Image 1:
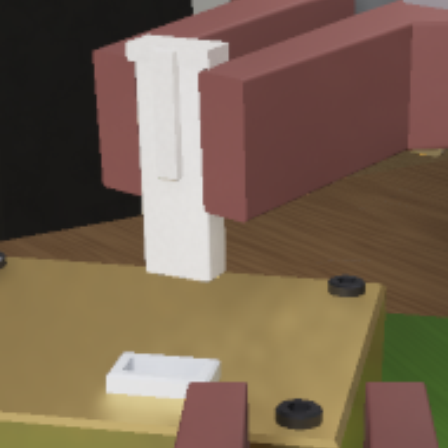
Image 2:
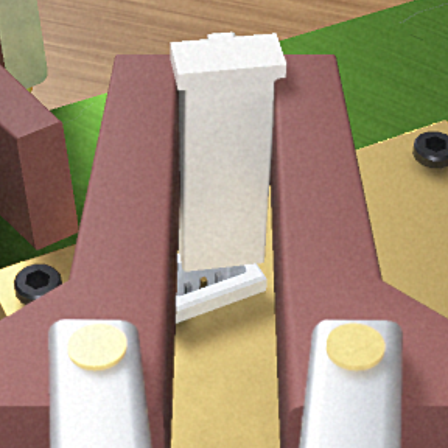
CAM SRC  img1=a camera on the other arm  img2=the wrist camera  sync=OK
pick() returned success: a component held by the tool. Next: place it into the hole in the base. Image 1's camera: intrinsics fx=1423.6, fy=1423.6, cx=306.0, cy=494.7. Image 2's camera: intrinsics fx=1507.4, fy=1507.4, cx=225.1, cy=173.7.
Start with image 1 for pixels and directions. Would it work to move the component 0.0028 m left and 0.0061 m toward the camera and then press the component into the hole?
Not yet. Roll the component 16° counterclockwise, as seen from its back end. Then make that move, and push it straight in.
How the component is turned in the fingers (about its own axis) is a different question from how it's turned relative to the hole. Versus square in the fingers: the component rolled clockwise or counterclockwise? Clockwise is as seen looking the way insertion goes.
Counterclockwise
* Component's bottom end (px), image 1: (185, 272)
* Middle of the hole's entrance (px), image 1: (163, 366)
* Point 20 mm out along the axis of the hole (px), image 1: (161, 204)
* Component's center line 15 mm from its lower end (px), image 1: (181, 151)
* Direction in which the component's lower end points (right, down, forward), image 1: [0.00, 0.88, 0.48]
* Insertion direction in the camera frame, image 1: [-0.03, 0.89, 0.45]
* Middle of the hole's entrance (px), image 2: (203, 270)
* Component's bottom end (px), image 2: (220, 254)
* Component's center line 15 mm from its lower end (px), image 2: (224, 150)
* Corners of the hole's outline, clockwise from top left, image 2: (159, 269), (230, 244), (248, 271), (176, 297)
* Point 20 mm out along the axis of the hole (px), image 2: (207, 145)
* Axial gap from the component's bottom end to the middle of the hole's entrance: 0.0099 m
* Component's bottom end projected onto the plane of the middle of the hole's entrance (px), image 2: (218, 313)
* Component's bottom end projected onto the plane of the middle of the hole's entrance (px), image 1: (186, 348)
